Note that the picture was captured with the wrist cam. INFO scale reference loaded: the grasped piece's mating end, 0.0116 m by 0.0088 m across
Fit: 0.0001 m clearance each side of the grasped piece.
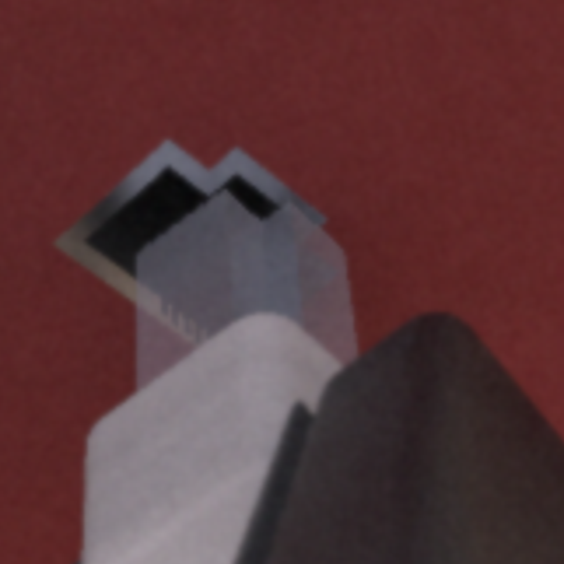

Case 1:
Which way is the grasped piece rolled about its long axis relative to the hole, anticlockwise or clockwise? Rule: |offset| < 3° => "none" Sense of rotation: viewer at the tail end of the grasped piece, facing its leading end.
Clockwise

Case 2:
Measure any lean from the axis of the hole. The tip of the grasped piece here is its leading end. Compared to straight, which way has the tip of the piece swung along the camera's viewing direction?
Toward the camera

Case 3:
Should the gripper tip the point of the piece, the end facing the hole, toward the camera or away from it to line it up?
Away from it

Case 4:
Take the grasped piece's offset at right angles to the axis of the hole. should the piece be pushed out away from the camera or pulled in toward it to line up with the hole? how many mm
pulled in toward the camera, 2 mm

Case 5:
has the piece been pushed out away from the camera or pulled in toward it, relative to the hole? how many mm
pushed out away from the camera, 2 mm
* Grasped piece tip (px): (245, 276)
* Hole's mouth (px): (199, 257)
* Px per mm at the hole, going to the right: 17.3
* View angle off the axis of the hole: 33°

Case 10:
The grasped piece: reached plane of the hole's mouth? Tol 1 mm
Yes
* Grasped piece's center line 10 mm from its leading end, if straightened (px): (258, 376)
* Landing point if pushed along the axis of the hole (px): (244, 273)
